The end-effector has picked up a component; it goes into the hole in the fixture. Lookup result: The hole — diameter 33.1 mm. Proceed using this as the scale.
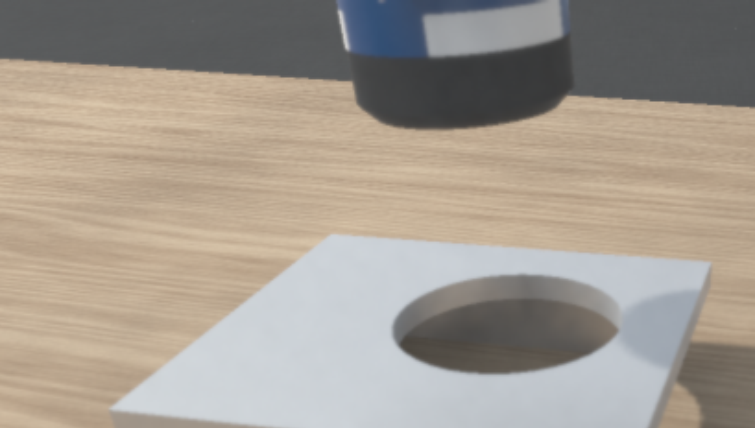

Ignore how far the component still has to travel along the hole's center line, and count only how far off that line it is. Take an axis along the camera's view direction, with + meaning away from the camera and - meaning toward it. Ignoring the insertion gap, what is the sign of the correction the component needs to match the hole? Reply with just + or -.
+
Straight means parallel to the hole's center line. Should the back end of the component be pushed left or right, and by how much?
Right, 2°
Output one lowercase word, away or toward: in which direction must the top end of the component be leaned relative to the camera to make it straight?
toward
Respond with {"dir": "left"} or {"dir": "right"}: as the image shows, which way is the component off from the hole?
{"dir": "left"}
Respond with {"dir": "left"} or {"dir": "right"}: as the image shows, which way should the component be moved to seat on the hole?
{"dir": "right"}
